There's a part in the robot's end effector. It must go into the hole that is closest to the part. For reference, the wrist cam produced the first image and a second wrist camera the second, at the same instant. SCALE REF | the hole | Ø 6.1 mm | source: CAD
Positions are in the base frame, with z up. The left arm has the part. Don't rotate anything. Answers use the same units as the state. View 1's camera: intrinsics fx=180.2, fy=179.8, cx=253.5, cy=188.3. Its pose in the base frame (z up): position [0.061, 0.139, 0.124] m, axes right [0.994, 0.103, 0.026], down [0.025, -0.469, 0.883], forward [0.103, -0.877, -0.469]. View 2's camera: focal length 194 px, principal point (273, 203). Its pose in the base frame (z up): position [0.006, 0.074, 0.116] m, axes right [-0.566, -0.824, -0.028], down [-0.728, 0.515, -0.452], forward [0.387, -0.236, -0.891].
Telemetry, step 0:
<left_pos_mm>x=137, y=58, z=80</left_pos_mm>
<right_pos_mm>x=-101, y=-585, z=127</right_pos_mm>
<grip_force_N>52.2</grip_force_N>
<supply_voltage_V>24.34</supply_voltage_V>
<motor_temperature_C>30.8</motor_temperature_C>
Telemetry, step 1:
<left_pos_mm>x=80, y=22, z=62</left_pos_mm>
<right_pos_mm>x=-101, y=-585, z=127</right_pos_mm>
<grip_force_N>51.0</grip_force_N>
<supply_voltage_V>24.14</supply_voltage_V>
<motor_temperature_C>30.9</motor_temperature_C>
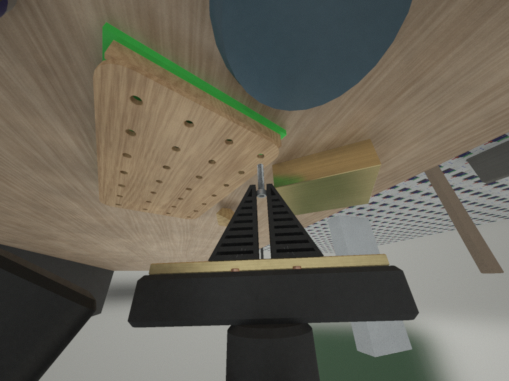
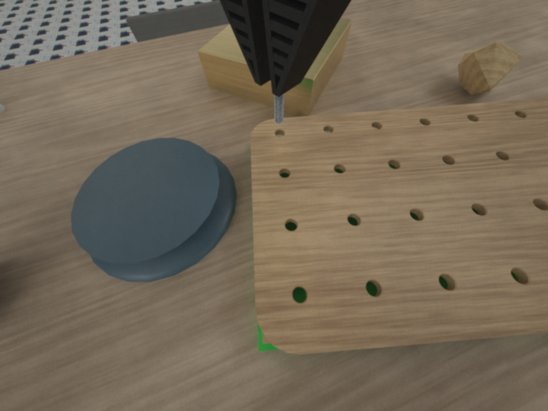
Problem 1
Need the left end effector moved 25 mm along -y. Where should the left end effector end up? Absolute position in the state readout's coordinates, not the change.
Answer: x=80, y=-3, z=62
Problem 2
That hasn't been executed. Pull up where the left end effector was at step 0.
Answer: x=137, y=58, z=80
